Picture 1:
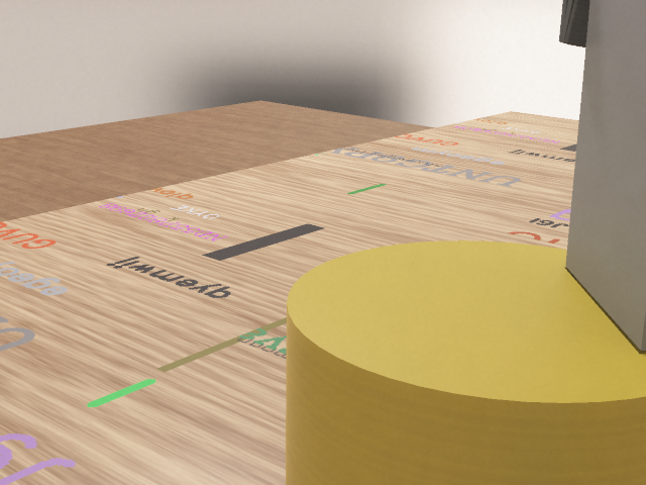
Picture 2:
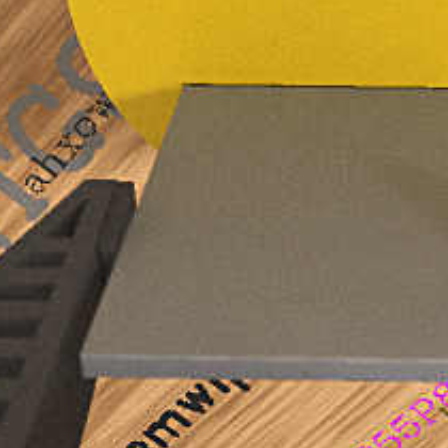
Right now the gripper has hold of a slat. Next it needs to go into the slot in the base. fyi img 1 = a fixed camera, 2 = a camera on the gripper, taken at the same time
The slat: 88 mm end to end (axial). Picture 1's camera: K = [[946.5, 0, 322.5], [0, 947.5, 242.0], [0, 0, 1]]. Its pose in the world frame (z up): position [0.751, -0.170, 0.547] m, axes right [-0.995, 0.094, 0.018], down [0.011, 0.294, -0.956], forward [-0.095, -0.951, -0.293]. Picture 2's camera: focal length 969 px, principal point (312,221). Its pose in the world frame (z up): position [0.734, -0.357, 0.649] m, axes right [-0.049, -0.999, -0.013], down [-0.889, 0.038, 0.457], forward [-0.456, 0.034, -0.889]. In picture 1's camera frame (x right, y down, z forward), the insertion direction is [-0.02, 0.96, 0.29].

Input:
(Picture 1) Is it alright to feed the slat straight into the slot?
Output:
Yes. It's lined up and straight, so guide it straight in.
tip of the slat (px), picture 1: (605,304)
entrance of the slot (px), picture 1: (605,305)
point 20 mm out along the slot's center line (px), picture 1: (615,214)
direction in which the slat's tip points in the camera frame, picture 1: [-0.01, 0.96, 0.29]
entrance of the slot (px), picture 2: (318,93)
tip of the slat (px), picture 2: (318,94)
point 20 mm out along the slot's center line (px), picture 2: (317,134)
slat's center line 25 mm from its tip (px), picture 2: (318,146)
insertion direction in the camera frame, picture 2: [0.01, -0.46, 0.89]
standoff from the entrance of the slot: 0.3 mm
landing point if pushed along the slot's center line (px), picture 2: (318,94)
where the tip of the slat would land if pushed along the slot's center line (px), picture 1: (605,305)
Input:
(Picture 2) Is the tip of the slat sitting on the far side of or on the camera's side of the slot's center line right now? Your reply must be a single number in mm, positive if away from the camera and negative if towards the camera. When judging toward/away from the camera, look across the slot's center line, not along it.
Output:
0.1
